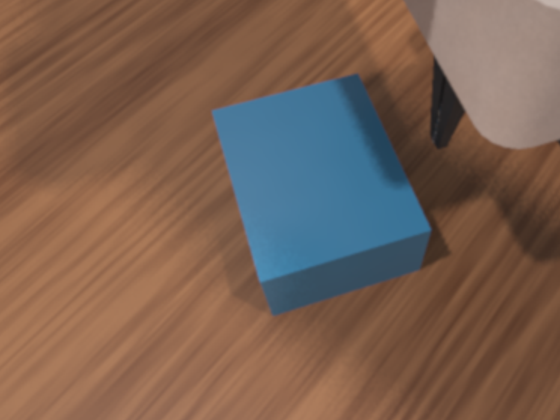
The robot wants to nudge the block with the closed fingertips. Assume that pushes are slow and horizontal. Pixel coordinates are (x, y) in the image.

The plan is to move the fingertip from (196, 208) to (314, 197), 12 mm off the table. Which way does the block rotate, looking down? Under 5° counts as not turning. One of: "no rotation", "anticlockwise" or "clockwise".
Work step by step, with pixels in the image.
In the image, it goes mostly right.
The center of mass is at (316, 191). Projected to the push's height, it's at (317, 196).
The push's line passes through the center of mass.
Pushing right, through the center of mass, slides it with almost no turn.
Answer: no rotation
